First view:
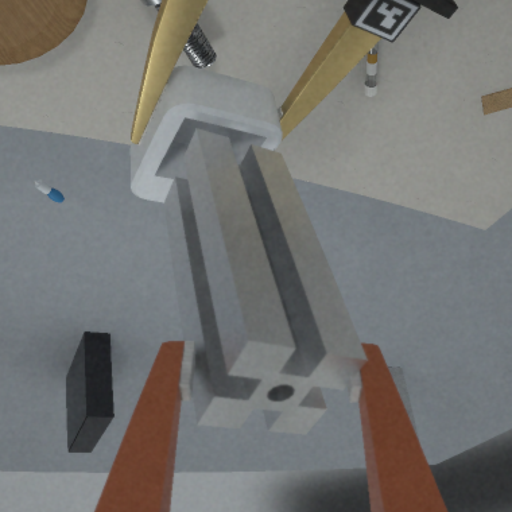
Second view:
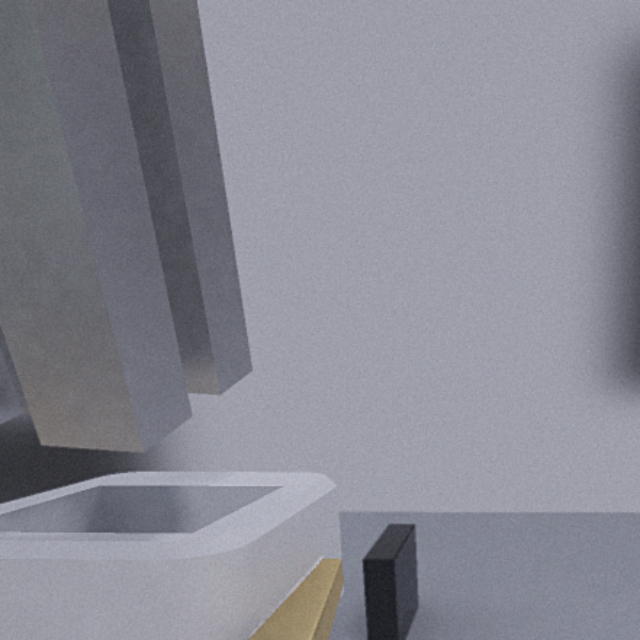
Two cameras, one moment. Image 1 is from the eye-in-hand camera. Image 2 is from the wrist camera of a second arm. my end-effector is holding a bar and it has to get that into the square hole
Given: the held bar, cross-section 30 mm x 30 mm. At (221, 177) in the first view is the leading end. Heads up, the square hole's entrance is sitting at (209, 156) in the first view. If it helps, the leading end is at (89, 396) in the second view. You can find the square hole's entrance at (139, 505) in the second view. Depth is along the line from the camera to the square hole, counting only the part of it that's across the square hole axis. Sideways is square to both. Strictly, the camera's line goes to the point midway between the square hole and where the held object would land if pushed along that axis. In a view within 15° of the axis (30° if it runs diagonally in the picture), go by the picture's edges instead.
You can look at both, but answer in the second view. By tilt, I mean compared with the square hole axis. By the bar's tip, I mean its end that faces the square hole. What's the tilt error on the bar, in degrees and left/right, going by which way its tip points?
6° right

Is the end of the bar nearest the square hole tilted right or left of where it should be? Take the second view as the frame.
right

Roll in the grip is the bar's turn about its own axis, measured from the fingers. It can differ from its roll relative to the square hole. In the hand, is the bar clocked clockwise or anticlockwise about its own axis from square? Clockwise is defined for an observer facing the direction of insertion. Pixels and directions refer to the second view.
Clockwise

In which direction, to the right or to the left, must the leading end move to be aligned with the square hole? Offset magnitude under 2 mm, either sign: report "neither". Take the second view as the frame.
Right

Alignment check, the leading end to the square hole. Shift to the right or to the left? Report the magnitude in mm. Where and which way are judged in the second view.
Right, 4 mm

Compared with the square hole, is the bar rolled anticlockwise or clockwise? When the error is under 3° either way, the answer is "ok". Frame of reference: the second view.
ok

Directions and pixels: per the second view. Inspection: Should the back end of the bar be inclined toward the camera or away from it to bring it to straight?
The back end should be inclined 15° away from the camera.

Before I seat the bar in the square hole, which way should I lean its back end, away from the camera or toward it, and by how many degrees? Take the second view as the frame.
Away from the camera, by 15 degrees.

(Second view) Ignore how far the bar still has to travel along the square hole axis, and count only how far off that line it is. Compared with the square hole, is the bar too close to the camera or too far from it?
Too close

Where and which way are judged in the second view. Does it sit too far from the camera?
No.
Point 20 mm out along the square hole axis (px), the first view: (214, 199)
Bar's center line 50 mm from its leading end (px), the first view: (249, 277)
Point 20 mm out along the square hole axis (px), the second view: (117, 360)
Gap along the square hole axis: 16 mm
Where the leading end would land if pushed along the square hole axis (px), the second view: (108, 515)
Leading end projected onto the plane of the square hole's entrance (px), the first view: (217, 144)
